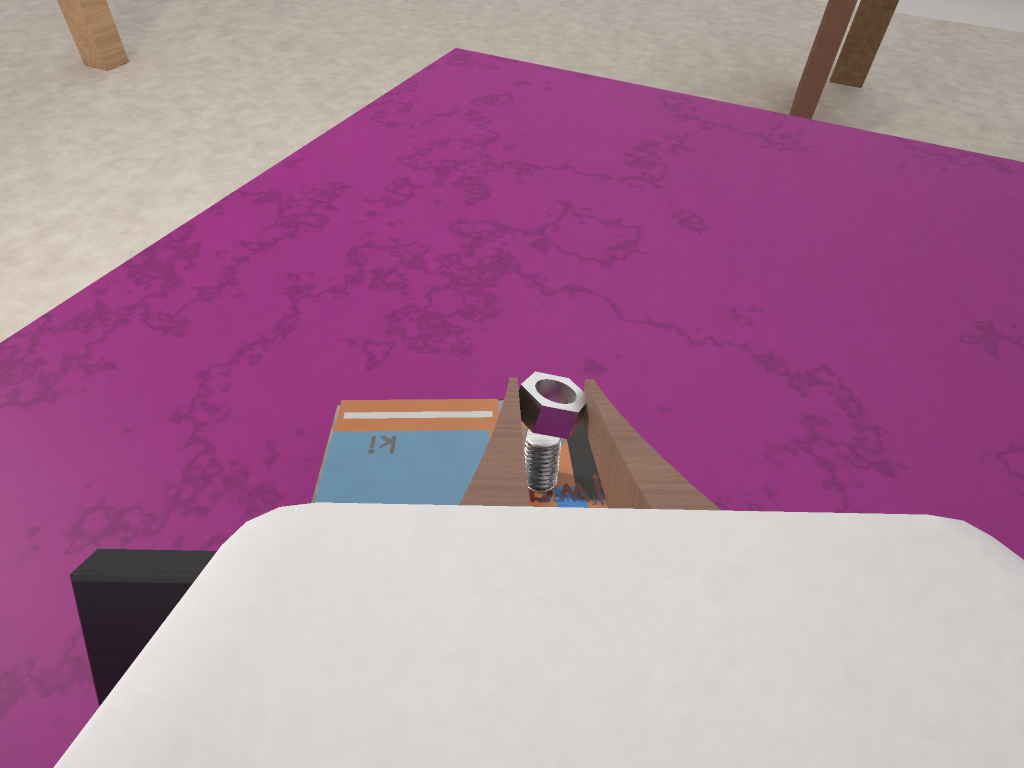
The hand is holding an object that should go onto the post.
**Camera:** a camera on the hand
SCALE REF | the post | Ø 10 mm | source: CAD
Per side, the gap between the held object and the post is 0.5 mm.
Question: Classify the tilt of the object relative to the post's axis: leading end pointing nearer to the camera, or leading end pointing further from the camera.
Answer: nearer
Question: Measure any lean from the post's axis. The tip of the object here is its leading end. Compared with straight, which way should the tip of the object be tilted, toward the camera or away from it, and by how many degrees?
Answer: Away from the camera, 7°
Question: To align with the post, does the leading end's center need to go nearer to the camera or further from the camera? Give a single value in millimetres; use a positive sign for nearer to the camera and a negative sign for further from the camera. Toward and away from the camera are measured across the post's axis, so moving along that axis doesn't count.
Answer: -3
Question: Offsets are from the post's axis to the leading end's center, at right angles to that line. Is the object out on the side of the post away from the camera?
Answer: No
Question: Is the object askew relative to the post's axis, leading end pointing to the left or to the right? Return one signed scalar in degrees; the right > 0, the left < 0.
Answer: -13
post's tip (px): (543, 435)
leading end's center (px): (546, 418)
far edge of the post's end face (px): (544, 423)
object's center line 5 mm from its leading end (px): (552, 402)
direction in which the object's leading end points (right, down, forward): [-0.26, 0.83, 0.49]
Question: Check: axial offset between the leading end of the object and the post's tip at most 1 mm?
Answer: no
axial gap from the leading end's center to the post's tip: 8 mm
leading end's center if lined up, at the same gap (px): (545, 411)
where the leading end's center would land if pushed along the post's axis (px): (544, 442)
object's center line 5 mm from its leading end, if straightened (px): (547, 403)
